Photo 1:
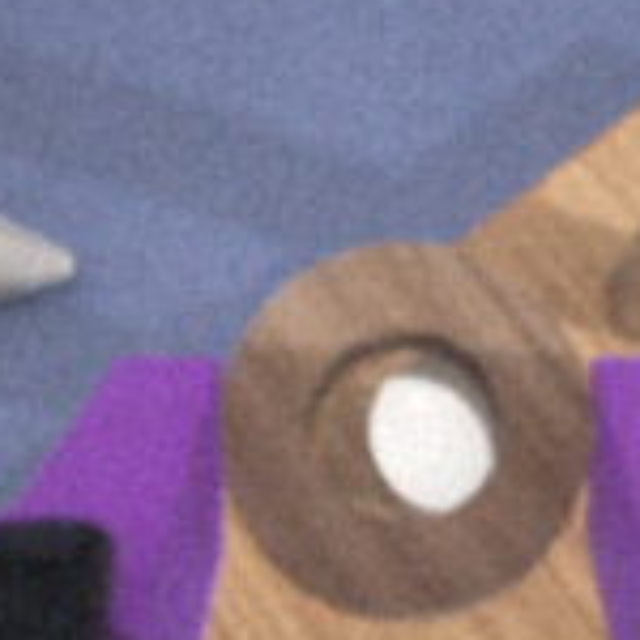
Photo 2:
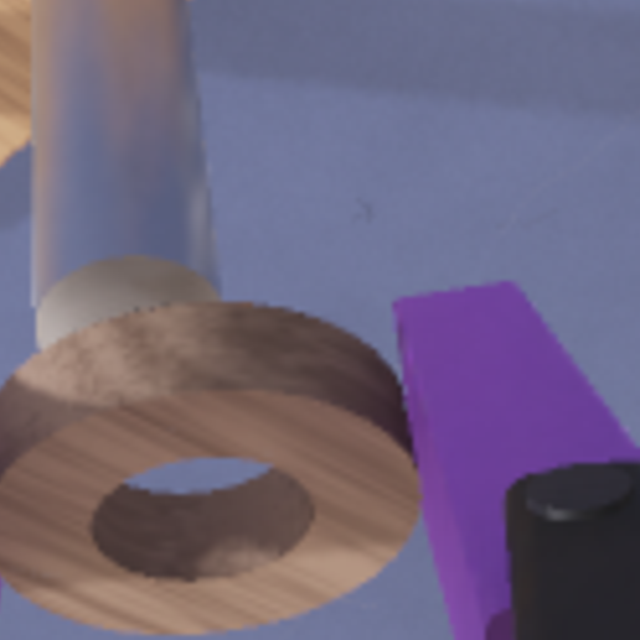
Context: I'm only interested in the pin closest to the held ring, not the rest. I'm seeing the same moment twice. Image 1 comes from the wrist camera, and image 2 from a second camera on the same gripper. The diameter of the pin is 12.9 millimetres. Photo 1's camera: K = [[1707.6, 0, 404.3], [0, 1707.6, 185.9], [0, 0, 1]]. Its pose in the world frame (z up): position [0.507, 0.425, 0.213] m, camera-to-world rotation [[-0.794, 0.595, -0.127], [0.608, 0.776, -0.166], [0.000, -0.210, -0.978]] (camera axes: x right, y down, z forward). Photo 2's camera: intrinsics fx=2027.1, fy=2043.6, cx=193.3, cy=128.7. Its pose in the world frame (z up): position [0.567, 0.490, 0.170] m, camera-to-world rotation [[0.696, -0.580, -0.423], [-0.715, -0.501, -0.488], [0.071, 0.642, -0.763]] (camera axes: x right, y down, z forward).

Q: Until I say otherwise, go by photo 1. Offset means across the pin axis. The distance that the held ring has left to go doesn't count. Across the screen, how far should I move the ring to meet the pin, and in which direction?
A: 4 mm to the right

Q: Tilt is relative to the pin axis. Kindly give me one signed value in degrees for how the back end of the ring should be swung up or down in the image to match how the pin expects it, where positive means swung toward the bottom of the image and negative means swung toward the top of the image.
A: +6.9°

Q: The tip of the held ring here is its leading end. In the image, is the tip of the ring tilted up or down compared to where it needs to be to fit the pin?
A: down

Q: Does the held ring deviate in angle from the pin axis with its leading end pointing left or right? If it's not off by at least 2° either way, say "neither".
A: neither

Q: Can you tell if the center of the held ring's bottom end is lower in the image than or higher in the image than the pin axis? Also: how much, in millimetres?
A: 1 mm lower
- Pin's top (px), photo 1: (450, 430)
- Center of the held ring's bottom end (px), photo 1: (404, 439)
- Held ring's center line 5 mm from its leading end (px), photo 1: (404, 426)
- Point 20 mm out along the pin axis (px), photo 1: (458, 409)
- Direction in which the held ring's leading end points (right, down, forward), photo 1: [0.00, 0.33, 0.95]
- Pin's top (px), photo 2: (130, 325)
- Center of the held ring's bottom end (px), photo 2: (194, 432)
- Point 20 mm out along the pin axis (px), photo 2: (146, 564)
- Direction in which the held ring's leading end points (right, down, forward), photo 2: [-0.08, -0.73, 0.68]
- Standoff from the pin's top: 12 mm
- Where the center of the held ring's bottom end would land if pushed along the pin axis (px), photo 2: (181, 301)
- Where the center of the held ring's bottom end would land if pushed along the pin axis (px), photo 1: (404, 448)

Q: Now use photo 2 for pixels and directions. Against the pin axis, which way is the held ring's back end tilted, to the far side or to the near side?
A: Far side

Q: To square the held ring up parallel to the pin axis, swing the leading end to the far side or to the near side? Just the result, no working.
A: Far side
